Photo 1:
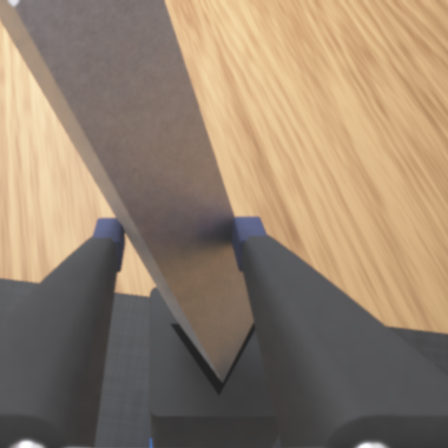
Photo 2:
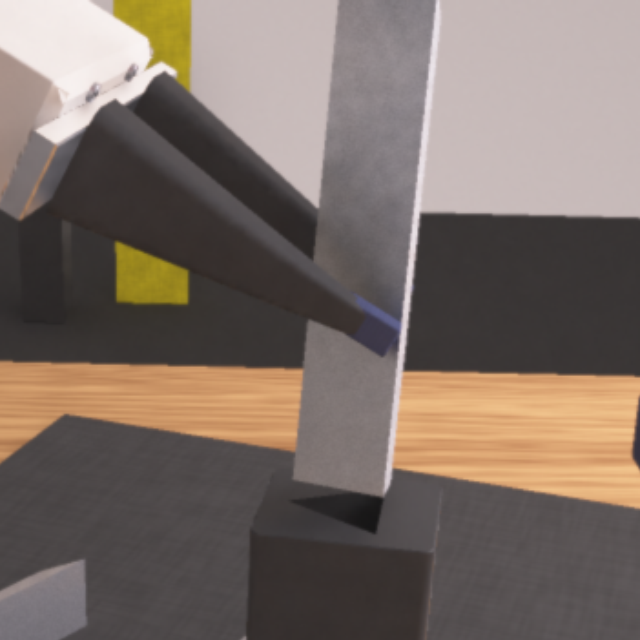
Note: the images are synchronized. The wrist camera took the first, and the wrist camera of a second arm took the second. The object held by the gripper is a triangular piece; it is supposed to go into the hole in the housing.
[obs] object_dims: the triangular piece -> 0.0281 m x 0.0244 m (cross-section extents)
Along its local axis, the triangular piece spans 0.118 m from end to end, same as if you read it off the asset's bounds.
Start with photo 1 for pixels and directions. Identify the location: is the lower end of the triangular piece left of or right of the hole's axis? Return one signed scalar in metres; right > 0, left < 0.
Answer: 0.0004
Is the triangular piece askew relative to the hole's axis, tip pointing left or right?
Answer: right
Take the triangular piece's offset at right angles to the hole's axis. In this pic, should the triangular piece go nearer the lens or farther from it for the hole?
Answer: Nearer
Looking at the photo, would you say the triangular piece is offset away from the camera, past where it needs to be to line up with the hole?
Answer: Yes
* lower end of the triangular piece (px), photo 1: (219, 333)
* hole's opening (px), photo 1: (215, 346)
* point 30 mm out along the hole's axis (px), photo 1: (223, 294)
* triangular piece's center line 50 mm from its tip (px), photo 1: (171, 234)
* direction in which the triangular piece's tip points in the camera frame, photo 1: [0.33, 0.54, 0.78]
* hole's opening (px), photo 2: (349, 507)
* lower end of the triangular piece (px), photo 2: (355, 486)
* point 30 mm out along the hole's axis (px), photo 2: (357, 398)
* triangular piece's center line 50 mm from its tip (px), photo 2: (375, 288)
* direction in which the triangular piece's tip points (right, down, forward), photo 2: [-0.08, 0.98, 0.18]
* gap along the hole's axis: 0.0064 m
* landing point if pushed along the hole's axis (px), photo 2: (353, 508)
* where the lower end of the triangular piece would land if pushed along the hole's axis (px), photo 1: (217, 343)
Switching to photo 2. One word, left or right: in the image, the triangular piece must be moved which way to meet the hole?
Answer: left
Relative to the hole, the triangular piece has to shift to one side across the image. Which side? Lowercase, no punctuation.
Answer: left
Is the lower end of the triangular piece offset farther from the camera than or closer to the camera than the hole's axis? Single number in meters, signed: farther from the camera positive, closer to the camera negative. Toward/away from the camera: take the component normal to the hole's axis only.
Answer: -0.0008
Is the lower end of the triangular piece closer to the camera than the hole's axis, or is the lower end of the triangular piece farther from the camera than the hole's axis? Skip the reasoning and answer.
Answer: closer
